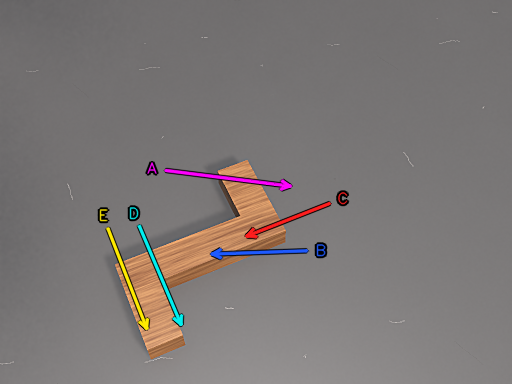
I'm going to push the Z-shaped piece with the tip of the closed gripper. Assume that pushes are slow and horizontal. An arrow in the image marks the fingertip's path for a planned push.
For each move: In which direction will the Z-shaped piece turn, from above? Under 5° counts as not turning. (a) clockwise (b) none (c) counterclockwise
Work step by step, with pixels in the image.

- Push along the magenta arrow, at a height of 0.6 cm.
Center of mass: (202, 253)
Path: (166, 170) to (289, 186)
Looking along the push, its line passes 4.1 cm left of the center of mass.
Pushing on the left turns it clockwise.
Answer: a
